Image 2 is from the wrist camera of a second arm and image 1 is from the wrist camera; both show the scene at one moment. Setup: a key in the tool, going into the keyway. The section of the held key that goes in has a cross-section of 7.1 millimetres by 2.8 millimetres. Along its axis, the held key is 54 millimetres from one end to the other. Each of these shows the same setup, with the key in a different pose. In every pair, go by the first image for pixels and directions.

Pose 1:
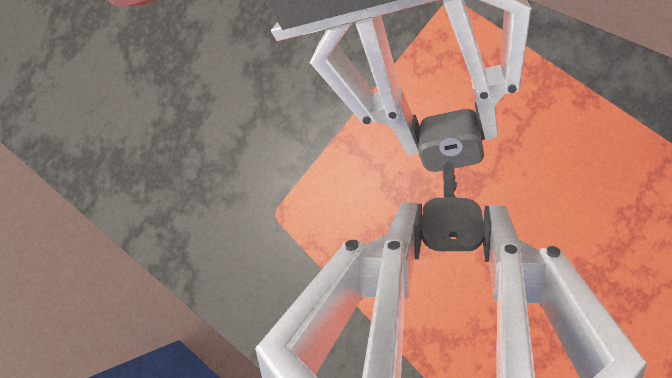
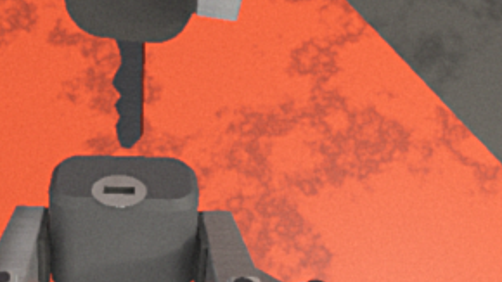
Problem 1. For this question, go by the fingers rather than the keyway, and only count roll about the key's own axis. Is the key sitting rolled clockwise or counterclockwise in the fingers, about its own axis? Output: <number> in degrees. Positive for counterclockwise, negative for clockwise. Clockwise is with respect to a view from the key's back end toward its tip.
-2
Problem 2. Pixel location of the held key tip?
(449, 163)

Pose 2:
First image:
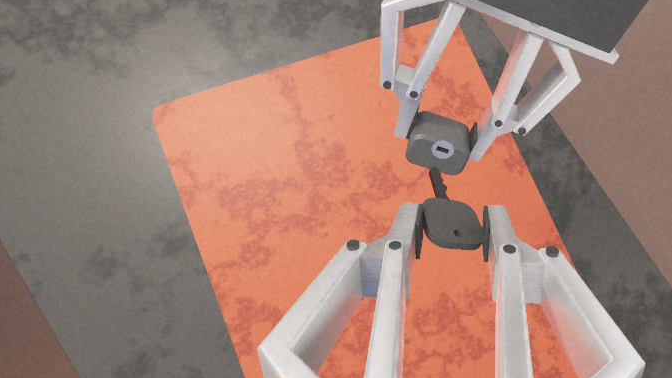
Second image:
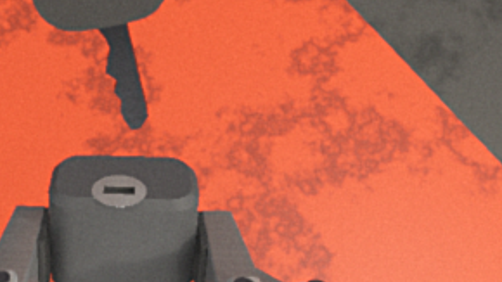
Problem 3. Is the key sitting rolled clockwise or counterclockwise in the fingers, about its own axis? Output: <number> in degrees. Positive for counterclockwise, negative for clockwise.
-21
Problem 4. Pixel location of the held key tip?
(434, 168)

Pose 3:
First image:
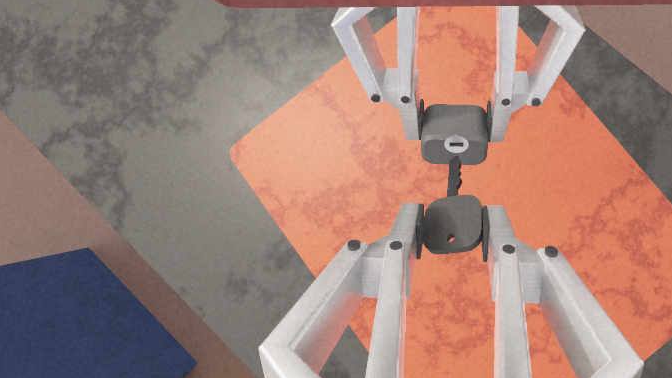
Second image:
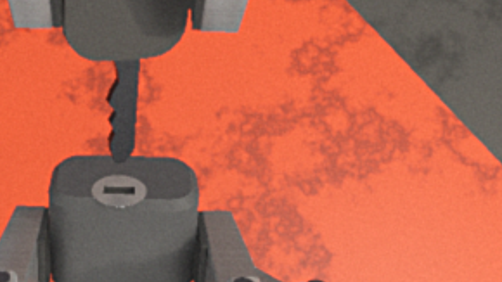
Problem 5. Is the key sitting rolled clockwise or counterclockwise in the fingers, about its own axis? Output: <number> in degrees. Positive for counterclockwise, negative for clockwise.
18
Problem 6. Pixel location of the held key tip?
(456, 157)

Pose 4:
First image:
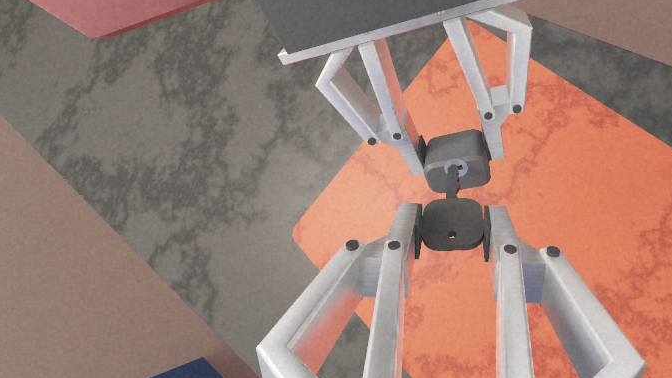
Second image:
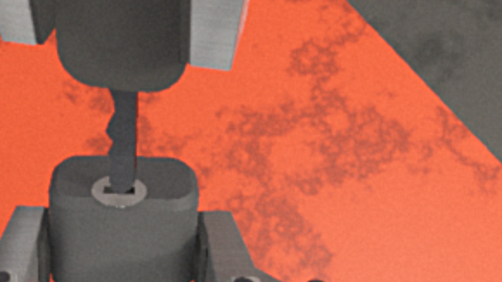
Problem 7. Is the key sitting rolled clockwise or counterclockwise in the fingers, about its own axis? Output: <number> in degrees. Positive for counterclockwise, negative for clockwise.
5
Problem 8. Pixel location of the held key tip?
(454, 166)
